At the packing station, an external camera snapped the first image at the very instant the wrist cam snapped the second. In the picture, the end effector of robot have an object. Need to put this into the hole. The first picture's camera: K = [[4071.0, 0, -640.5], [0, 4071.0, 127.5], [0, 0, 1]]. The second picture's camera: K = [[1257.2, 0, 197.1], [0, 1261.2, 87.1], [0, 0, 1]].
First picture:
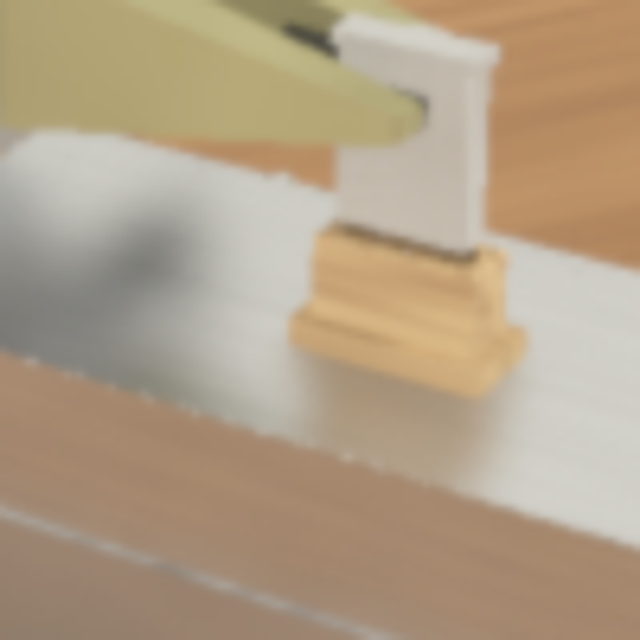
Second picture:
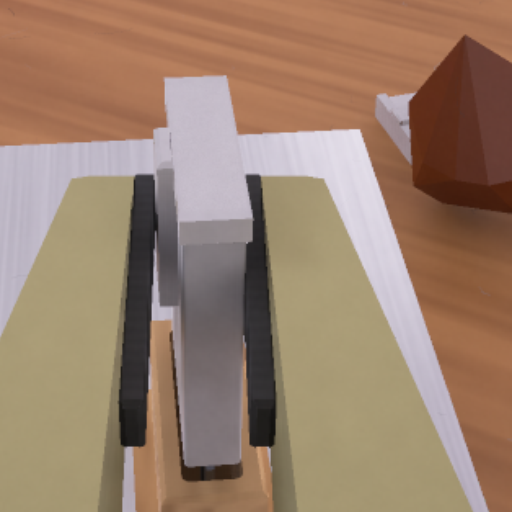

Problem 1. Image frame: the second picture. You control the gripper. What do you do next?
It's lined up and straight, so guide it straight in.

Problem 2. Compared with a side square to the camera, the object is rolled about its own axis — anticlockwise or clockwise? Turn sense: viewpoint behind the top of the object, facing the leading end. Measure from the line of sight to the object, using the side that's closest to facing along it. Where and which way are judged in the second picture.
Anticlockwise

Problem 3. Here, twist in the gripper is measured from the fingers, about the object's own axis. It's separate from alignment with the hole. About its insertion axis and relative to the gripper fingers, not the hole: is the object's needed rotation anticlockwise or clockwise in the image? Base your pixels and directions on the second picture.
clockwise

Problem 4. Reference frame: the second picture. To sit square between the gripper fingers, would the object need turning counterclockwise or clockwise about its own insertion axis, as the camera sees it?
Clockwise

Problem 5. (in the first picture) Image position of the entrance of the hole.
(409, 241)

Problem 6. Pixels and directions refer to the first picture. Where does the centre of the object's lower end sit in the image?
(408, 230)

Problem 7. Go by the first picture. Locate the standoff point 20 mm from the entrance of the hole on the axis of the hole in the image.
(415, 89)

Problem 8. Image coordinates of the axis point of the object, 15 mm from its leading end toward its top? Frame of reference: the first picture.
(411, 116)

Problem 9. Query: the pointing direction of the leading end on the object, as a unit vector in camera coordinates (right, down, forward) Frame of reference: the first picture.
[0.09, 0.90, 0.43]

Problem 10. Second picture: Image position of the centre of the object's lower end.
(204, 388)

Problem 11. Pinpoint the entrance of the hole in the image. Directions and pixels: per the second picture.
(204, 399)

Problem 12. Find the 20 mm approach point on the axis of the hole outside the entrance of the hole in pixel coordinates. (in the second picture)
(203, 211)

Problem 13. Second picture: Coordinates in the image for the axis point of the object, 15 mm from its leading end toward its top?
(204, 250)

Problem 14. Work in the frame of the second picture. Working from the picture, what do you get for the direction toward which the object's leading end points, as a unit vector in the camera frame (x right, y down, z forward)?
[0.00, 0.85, 0.53]

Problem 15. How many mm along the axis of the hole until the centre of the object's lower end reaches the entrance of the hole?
1 mm

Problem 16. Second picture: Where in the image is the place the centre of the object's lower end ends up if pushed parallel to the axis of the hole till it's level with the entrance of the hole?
(204, 400)

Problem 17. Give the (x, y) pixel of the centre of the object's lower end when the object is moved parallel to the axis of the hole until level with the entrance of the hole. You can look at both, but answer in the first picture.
(408, 240)

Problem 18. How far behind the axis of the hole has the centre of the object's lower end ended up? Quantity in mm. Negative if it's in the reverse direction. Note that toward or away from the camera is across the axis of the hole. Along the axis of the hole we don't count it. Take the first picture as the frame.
0

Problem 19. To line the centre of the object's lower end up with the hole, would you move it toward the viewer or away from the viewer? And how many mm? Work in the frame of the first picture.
0 mm
